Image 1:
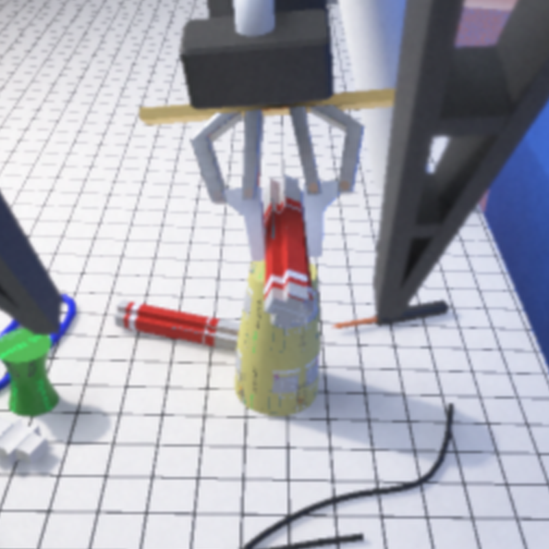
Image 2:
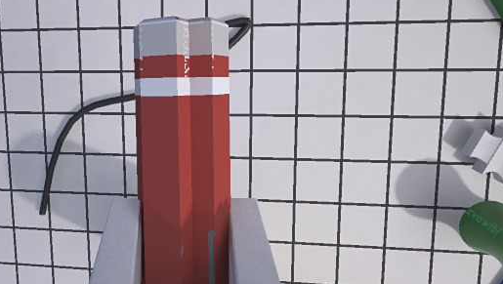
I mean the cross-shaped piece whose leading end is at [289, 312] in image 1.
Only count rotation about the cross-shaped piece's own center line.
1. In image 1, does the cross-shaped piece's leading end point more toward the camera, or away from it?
toward
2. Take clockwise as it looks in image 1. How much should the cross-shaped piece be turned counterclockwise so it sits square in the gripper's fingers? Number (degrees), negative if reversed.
29
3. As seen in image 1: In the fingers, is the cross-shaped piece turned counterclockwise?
no
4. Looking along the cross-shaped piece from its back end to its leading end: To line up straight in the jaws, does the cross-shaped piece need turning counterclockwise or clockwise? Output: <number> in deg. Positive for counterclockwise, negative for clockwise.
-29
